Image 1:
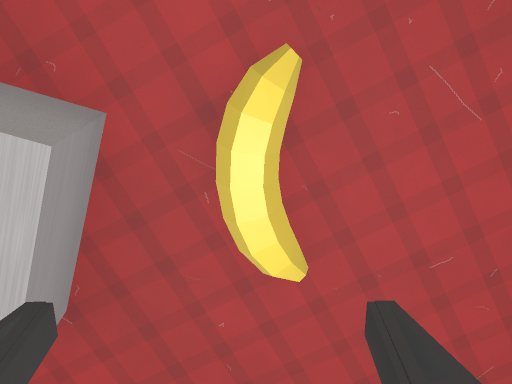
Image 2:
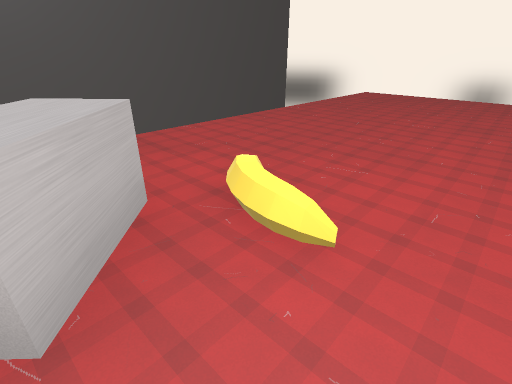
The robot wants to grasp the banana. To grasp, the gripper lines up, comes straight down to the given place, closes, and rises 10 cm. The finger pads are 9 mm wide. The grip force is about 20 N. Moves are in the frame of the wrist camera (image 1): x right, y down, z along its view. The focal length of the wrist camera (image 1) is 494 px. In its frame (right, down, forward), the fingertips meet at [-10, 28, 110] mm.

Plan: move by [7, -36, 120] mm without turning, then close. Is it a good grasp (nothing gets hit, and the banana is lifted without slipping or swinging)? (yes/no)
yes

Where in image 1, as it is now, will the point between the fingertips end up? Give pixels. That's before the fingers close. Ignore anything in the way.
[248, 175]

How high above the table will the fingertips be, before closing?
7 mm
